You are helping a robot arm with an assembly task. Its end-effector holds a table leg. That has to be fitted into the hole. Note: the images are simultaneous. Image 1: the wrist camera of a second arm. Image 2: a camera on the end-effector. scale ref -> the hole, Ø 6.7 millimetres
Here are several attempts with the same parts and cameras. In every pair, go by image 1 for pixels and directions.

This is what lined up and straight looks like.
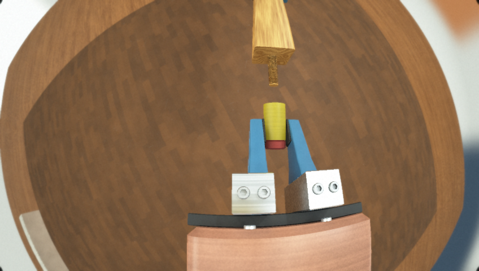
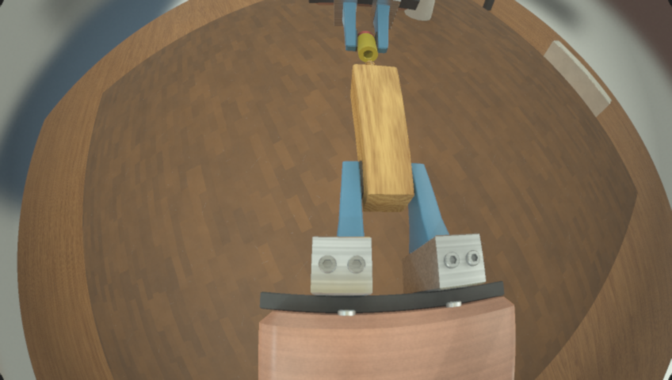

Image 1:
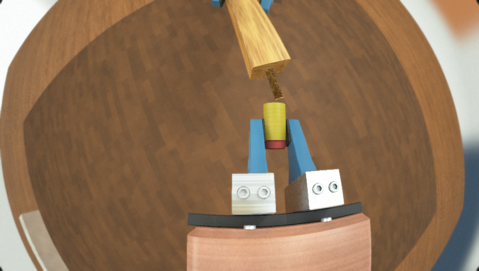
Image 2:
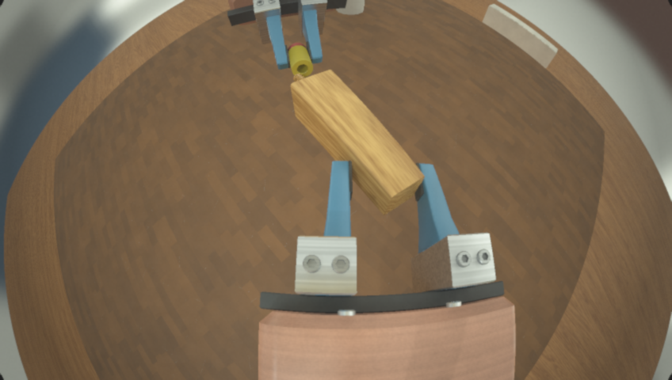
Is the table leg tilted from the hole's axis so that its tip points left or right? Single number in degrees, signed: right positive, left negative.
17

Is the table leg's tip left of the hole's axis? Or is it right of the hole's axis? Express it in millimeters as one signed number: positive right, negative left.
3.4
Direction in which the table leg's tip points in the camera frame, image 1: [0.30, 0.96, 0.01]

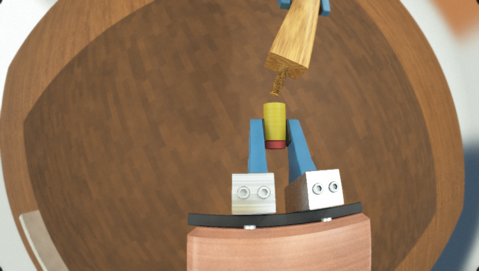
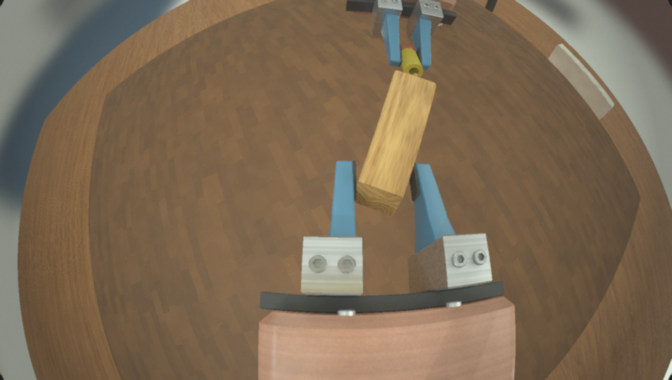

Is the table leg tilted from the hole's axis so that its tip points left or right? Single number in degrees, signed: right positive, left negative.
-21

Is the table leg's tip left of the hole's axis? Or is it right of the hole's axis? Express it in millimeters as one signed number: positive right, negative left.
0.1
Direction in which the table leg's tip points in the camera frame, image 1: [-0.36, 0.93, 0.03]
